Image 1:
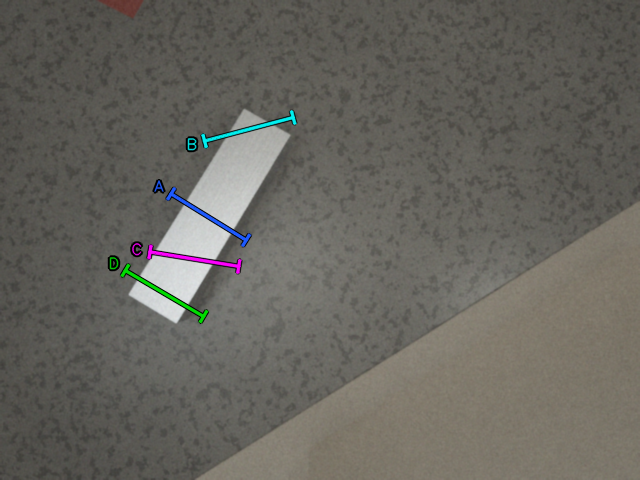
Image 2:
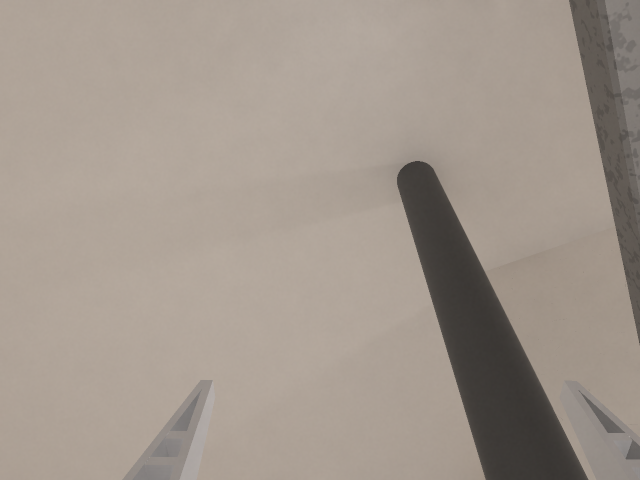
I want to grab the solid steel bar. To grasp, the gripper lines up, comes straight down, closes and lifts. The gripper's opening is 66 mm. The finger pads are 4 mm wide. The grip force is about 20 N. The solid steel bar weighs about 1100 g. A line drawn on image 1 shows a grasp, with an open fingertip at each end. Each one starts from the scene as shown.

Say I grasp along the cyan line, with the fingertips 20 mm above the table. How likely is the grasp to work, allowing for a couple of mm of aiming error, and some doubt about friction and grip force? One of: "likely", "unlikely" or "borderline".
unlikely

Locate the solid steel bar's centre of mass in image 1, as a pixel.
(216, 216)

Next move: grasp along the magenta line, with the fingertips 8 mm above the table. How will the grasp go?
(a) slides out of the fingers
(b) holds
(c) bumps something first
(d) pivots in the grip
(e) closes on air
d

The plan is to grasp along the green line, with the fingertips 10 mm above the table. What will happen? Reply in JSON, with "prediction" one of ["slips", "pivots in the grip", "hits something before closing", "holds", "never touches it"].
{"prediction": "pivots in the grip"}
